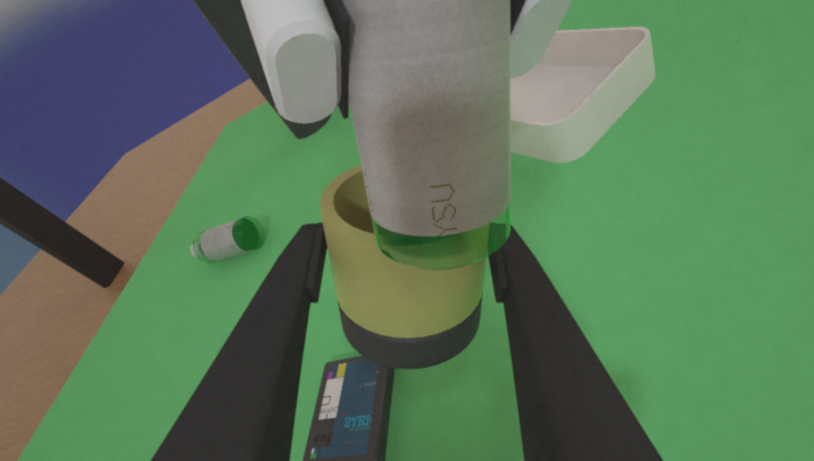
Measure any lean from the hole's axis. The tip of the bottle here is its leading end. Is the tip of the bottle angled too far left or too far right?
Too far right

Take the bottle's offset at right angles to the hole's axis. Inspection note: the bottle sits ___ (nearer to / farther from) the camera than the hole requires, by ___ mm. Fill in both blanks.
Nearer to, 22.2 mm

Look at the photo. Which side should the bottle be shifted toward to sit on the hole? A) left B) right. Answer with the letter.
A

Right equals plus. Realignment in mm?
-8.9 mm

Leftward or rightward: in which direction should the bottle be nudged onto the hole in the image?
Leftward

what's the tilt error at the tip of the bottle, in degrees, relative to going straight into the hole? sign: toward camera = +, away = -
+5.5°
